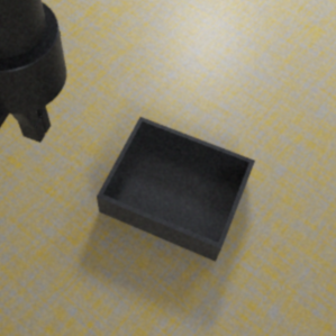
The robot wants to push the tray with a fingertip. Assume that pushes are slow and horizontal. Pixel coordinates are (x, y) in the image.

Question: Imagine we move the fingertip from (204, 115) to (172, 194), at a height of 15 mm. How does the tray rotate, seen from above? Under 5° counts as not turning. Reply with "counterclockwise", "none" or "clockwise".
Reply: none
